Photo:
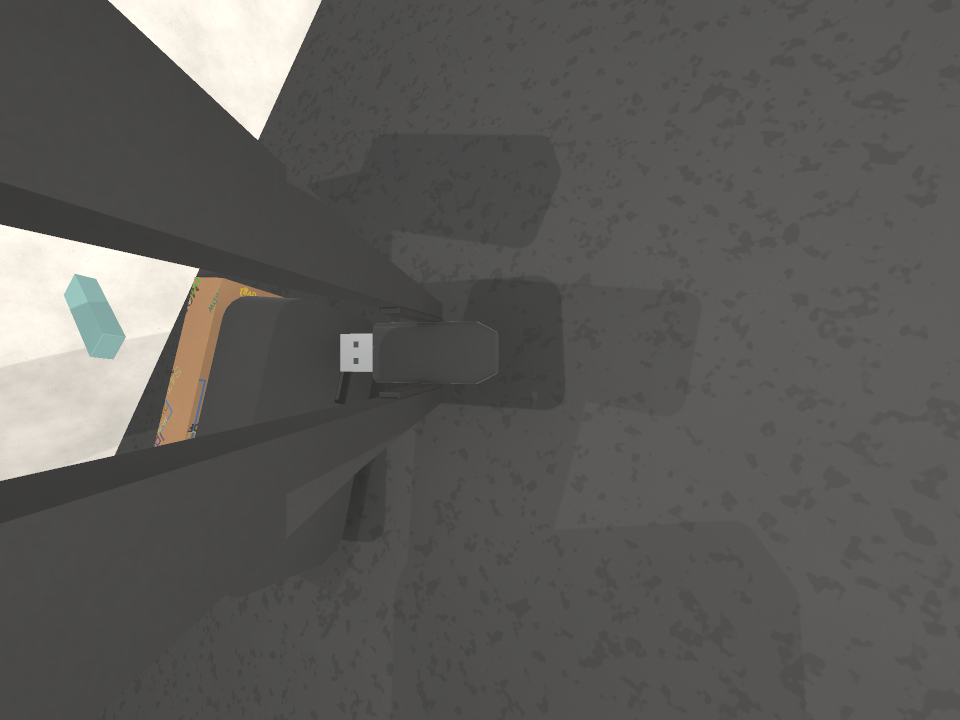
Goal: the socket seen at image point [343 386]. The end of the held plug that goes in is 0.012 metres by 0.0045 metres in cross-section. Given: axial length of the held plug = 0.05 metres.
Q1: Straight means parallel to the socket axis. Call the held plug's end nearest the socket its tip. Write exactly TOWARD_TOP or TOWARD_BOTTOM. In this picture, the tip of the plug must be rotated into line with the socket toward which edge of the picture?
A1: TOWARD_TOP

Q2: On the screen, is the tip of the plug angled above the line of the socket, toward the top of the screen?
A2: No

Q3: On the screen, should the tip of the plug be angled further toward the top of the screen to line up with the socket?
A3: Yes

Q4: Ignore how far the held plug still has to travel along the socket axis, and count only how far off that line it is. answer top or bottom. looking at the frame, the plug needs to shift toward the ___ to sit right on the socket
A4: bottom

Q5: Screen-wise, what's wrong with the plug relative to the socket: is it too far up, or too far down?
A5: It's too far up on the screen.

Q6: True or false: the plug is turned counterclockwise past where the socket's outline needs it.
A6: True

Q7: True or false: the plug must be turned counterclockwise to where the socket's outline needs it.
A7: False

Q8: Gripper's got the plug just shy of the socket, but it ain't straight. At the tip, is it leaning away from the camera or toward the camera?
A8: Toward

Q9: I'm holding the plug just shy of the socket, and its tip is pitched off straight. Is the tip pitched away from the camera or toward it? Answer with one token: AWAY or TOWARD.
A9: TOWARD

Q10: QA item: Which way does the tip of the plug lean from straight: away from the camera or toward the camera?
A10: The tip leans 13.6° toward the camera.

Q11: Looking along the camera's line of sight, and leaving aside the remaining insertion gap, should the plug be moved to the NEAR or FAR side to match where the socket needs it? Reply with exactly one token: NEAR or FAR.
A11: FAR

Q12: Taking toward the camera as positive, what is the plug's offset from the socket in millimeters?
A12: 7 mm
